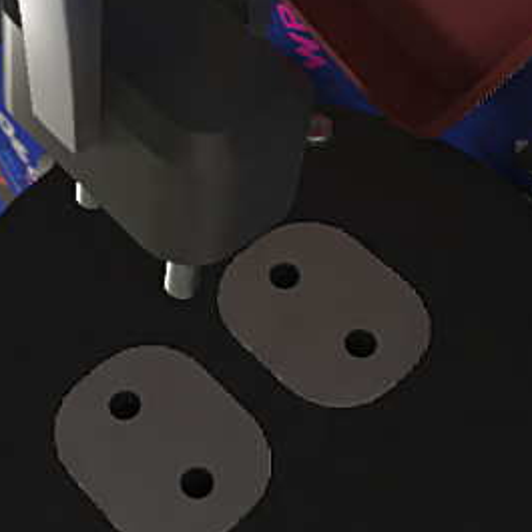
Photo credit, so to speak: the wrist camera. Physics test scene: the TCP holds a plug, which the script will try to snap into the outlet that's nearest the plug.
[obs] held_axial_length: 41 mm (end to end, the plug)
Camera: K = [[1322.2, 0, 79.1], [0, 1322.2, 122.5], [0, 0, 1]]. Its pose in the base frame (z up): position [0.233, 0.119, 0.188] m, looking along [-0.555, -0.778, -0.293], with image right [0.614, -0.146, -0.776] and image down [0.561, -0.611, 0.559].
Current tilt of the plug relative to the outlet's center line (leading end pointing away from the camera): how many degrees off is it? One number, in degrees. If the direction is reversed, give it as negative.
-3
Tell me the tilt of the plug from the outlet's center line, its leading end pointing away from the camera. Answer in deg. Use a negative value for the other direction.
-3
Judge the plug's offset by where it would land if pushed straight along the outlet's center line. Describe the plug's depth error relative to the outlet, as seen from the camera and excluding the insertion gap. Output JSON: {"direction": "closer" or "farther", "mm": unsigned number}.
{"direction": "farther", "mm": 2}
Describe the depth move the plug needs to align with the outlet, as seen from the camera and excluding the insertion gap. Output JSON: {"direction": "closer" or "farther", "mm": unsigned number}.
{"direction": "closer", "mm": 2}
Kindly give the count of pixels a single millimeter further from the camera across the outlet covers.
5.5
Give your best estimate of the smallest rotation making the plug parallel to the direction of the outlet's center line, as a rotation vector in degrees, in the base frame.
[10, 0, 2]
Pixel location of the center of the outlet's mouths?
(160, 443)
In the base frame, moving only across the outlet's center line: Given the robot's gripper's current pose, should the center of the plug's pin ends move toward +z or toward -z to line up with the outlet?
+z
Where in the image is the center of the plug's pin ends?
(135, 242)
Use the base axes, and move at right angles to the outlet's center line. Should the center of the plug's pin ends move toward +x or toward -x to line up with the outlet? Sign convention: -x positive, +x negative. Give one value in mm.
-1
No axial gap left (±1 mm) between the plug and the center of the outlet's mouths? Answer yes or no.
No
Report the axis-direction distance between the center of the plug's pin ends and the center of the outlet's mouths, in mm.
59 mm
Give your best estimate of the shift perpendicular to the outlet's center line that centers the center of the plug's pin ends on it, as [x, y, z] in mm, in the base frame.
[0.5, 0.0, 3.7]
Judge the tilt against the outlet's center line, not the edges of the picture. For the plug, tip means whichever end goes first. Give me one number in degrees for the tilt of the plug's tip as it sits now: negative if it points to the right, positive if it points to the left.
+10°
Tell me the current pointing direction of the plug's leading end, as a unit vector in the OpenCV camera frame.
[-0.02, 0.68, 0.74]
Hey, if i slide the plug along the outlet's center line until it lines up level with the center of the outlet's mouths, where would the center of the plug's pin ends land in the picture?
(174, 427)
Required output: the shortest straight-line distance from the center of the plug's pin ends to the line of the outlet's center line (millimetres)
4 mm
